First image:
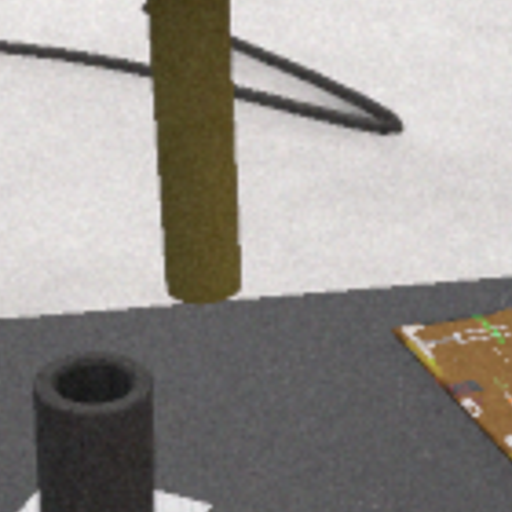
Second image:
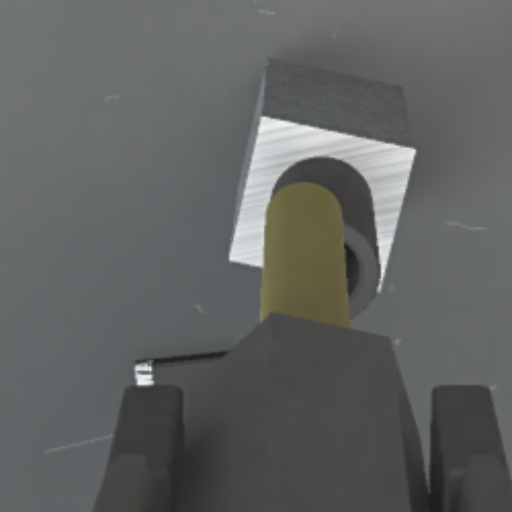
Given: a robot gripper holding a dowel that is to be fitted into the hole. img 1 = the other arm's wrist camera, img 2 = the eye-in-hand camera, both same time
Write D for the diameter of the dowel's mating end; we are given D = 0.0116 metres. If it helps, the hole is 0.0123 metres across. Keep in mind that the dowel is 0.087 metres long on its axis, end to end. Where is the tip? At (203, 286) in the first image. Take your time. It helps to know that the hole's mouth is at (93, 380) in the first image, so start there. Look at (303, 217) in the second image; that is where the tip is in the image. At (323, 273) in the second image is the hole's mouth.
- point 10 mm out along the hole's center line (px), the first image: (91, 325)
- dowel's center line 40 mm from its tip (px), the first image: (189, 34)
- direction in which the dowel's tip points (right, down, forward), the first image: [0.08, 0.90, 0.42]
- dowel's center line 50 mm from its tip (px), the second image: (305, 411)
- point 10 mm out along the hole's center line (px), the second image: (323, 301)
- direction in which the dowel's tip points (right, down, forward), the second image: [-0.01, -0.27, 0.96]
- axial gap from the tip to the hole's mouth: 16.8 mm
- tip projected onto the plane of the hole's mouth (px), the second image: (304, 176)
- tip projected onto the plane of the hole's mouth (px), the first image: (203, 381)

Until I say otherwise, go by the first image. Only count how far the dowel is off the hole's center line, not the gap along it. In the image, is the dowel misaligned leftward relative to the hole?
No

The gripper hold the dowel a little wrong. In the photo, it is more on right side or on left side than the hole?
Right side

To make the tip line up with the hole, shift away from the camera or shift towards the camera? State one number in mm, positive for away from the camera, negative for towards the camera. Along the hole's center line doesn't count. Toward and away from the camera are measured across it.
+0.5

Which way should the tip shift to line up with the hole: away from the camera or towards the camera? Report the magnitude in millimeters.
away, 0.5 mm

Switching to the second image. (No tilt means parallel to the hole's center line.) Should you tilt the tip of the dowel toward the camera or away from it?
away

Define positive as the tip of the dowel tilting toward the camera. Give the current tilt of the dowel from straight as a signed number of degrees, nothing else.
3
